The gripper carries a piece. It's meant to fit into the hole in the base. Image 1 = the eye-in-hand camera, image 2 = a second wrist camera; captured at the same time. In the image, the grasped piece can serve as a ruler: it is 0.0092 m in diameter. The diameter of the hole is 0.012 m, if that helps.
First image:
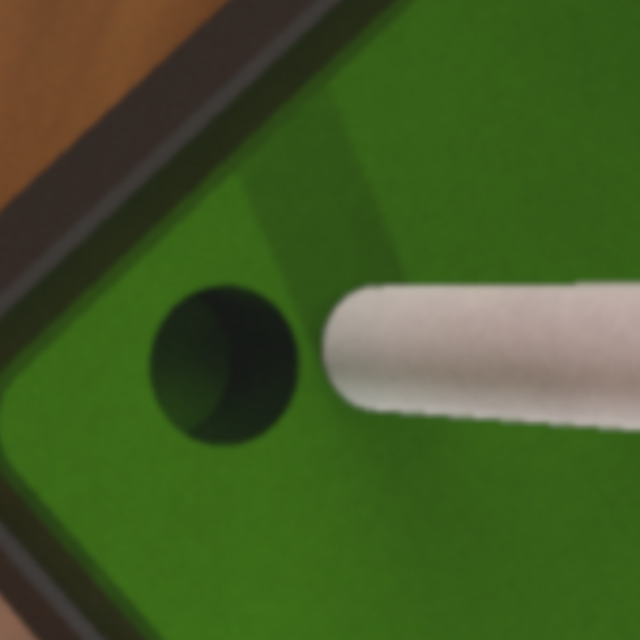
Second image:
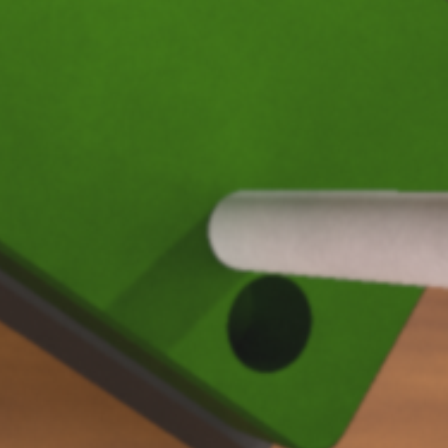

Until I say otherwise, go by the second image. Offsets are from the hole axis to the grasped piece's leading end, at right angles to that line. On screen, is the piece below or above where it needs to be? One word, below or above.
above
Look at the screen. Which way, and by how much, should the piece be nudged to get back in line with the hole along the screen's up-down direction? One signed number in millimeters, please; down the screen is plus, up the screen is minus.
+10 mm
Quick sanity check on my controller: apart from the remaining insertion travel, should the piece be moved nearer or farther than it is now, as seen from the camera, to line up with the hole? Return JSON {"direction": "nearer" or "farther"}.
{"direction": "farther"}
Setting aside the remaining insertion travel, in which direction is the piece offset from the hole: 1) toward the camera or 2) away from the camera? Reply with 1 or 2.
1
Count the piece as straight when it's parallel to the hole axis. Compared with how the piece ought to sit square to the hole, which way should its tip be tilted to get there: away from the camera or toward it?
Toward it
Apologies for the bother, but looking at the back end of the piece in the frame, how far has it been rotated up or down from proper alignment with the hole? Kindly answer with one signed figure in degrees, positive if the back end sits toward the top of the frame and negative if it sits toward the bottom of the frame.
+3°
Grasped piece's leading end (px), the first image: (377, 348)
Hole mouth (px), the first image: (225, 365)
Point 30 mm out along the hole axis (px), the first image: (396, 377)
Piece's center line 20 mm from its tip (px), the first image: (517, 352)
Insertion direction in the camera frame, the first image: [-0.36, -0.01, 0.93]
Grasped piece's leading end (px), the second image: (243, 230)
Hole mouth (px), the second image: (270, 324)
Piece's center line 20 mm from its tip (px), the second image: (333, 234)
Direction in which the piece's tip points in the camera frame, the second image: [-0.42, -0.01, 0.91]
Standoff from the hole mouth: 0 mm
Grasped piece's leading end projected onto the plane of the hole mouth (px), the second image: (241, 230)
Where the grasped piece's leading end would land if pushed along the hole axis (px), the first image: (375, 348)
